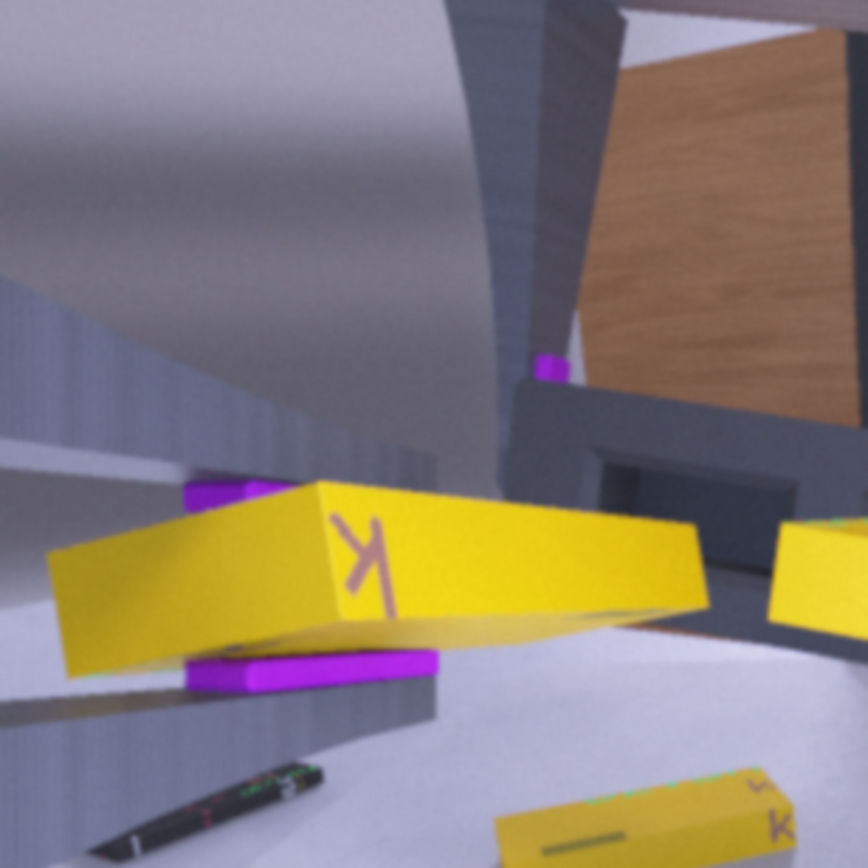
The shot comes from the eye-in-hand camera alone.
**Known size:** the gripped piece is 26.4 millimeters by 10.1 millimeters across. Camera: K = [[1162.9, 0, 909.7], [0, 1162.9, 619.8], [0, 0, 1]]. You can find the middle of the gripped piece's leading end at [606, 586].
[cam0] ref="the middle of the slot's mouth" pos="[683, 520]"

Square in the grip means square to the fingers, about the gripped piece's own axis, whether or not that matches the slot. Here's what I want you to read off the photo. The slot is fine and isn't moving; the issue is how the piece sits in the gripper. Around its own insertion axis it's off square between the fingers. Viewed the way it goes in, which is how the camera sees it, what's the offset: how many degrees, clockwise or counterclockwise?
11 degrees counterclockwise

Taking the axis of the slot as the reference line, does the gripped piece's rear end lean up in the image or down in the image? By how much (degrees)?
up, 4 degrees

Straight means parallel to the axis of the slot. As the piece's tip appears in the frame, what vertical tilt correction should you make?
Tip tilted up

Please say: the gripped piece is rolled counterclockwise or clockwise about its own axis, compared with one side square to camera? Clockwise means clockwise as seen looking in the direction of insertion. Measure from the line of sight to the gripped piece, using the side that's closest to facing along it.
counterclockwise

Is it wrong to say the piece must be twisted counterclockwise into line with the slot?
Yes

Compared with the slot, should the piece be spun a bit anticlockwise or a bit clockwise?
clockwise

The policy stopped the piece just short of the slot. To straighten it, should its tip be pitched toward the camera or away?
Its tip should be pitched away from the camera.

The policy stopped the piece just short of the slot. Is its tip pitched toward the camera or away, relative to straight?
Its tip is pitched toward the camera.
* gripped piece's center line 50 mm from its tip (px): [295, 585]
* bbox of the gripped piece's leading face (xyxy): [509, 525, 709, 644]
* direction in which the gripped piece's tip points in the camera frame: [0.27, -0.03, 0.96]
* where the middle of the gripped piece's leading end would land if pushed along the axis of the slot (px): [686, 574]
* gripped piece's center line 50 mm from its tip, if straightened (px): [333, 628]
